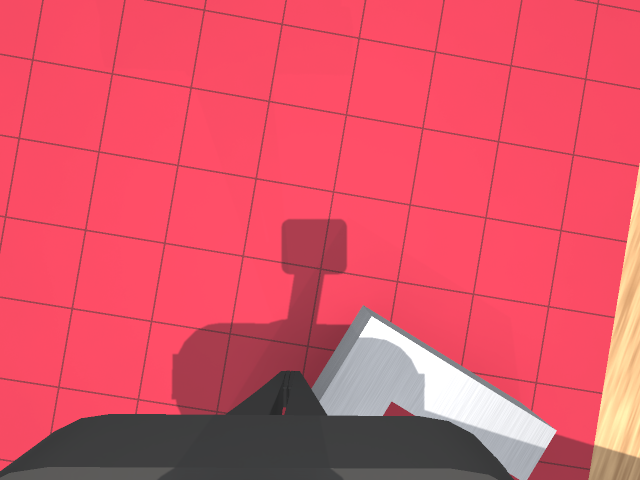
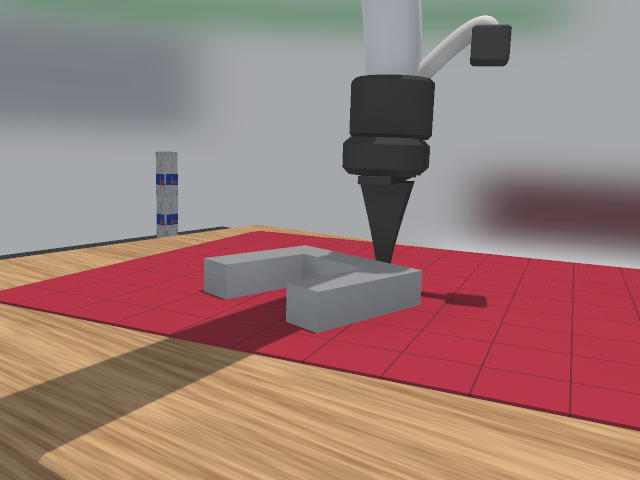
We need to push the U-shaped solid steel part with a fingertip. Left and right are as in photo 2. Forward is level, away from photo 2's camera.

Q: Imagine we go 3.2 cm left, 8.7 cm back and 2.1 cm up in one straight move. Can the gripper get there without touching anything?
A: No.
